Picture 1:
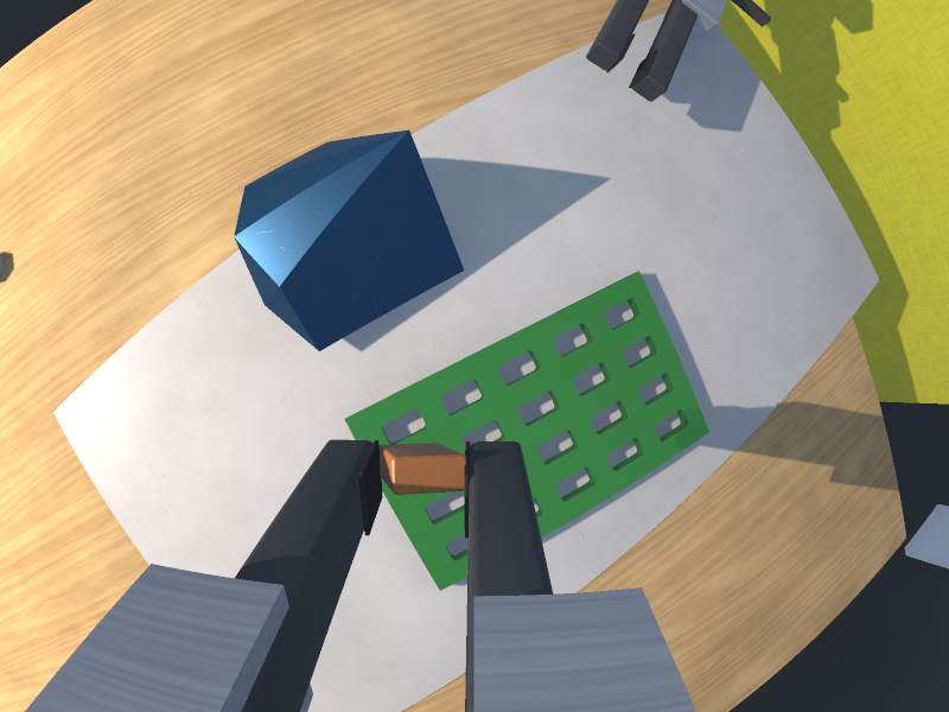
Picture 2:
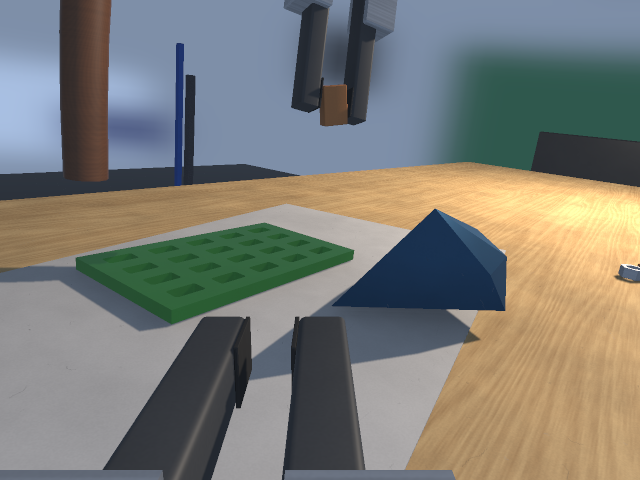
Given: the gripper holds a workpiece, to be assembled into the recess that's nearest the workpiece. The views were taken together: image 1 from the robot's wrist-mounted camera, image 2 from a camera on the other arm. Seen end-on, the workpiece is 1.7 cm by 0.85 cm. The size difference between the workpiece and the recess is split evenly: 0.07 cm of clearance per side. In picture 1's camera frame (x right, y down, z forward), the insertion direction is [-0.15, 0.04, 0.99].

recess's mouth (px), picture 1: (403, 427)
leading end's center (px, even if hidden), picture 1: (408, 459)
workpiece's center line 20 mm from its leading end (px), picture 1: (425, 471)
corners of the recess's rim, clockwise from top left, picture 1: (380, 426), (417, 407), (427, 427), (390, 446)
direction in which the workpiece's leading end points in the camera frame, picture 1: [-0.32, 0.06, 0.95]
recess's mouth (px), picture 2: (320, 250)
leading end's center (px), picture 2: (333, 124)
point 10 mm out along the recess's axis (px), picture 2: (322, 236)
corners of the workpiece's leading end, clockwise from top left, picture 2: (320, 125), (341, 123), (347, 124), (325, 126)
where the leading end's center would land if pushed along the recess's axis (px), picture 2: (320, 250)
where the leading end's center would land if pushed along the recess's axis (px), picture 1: (404, 426)

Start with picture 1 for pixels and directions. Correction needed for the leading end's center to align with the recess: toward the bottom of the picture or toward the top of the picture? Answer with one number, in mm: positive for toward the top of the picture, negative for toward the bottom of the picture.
-0.4

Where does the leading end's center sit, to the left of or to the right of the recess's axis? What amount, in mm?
right, 0.4 mm

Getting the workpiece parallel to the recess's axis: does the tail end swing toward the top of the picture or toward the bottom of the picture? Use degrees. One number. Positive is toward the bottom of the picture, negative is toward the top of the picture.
+1

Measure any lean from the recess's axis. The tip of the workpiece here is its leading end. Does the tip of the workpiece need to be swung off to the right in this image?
Yes.

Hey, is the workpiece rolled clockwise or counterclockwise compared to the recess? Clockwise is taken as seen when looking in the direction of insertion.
clockwise

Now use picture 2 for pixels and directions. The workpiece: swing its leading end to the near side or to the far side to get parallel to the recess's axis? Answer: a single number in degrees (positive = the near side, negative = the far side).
+6
